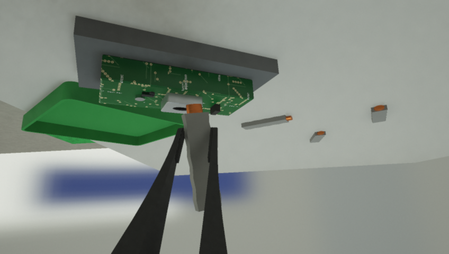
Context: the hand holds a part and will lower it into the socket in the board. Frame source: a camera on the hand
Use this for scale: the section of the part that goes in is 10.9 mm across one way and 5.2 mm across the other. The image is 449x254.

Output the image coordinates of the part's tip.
(193,104)

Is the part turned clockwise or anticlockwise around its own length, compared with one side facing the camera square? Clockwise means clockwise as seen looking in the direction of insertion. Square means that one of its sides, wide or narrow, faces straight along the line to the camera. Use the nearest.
clockwise

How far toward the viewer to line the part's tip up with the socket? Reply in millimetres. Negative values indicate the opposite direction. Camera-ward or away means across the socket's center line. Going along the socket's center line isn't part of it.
-17

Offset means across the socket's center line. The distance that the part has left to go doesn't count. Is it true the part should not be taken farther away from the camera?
No

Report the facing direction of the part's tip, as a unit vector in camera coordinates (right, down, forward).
[-0.15, -0.98, 0.09]

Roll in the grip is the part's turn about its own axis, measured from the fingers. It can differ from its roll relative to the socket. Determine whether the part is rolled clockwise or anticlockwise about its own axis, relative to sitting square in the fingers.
clockwise

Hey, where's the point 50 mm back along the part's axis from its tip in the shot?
(205,182)

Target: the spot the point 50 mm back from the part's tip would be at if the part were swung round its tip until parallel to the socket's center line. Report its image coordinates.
(195,184)

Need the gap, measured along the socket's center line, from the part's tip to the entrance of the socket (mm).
3 mm

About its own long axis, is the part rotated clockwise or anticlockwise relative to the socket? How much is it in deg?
Can't tell exactly from this view: somewhere between 7° clockwise and 21° anticlockwise. I'd look again from closer, or from another side.

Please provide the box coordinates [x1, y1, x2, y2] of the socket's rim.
[173, 107, 189, 110]

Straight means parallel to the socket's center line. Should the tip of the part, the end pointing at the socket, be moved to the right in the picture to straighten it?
Yes

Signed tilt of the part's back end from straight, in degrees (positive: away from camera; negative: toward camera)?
+9°

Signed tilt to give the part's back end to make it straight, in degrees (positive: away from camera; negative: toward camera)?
-9°

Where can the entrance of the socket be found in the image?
(181,109)

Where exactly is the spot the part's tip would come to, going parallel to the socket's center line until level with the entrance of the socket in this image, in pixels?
(193,100)
